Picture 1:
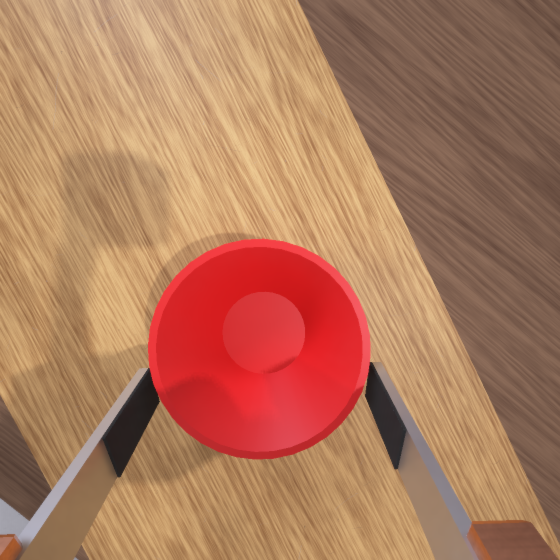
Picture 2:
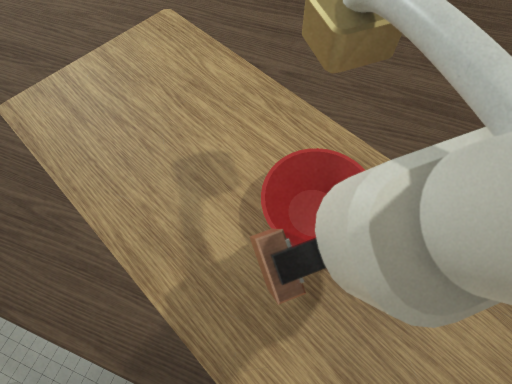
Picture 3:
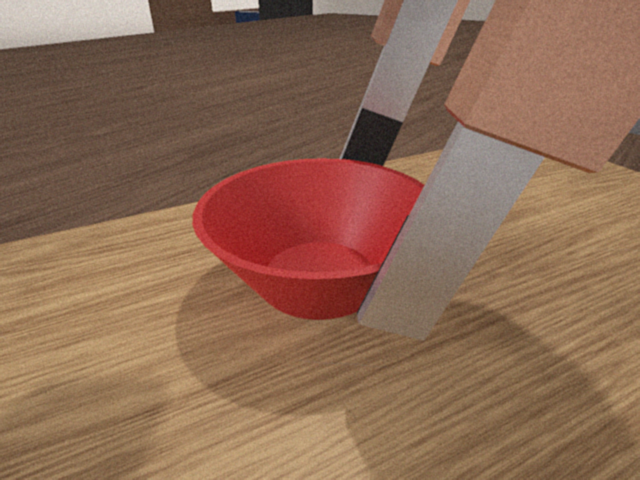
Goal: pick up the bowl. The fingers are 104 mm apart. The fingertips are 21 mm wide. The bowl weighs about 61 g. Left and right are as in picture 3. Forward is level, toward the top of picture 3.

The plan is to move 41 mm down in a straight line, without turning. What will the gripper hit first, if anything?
The table
